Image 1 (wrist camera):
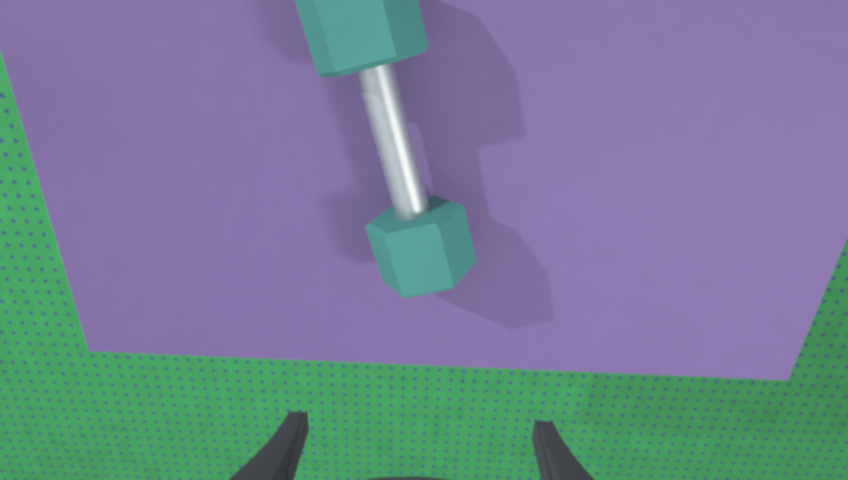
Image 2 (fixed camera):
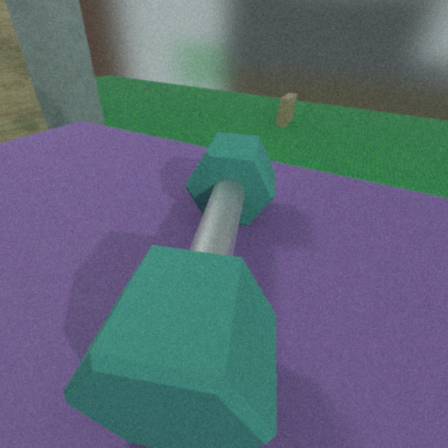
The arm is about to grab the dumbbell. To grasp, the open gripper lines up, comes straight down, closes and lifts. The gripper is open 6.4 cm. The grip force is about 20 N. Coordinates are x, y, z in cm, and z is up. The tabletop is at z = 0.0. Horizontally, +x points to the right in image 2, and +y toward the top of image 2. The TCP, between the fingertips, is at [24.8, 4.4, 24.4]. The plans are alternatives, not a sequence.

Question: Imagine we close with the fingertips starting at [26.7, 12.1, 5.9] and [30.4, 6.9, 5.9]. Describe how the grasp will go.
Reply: It slips out of the fingers as they lift.

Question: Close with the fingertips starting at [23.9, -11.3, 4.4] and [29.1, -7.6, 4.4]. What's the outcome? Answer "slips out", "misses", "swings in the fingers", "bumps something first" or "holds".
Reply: slips out

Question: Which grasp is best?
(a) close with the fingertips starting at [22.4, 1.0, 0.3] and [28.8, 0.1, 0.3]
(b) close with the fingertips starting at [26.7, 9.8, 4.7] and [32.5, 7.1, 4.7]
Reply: (a)

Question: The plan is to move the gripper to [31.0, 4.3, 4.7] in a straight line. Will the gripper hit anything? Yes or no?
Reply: Yes
